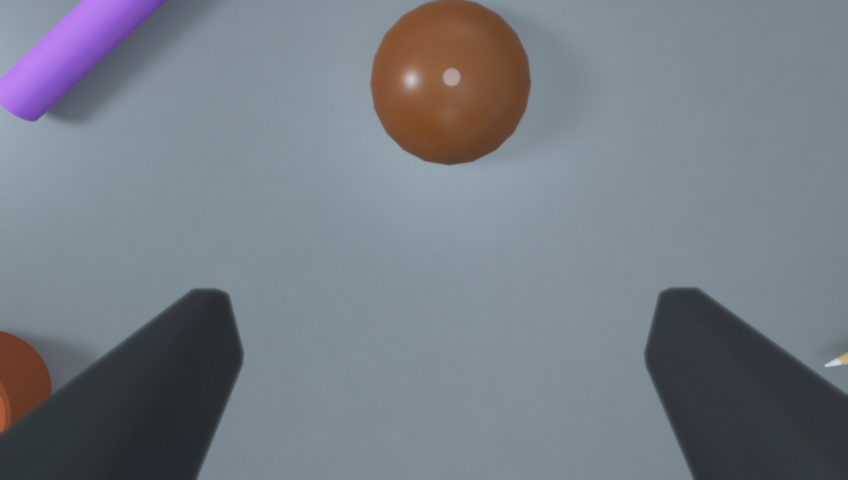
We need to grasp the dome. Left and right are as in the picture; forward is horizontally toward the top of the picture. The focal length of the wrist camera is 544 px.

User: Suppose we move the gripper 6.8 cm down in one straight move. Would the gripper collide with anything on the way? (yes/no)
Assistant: no

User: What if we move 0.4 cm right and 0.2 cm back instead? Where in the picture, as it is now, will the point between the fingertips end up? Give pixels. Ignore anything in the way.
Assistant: (469, 335)

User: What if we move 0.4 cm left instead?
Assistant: (418, 324)

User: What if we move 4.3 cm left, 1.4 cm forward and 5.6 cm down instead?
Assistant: (266, 191)

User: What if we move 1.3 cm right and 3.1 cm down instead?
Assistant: (502, 272)
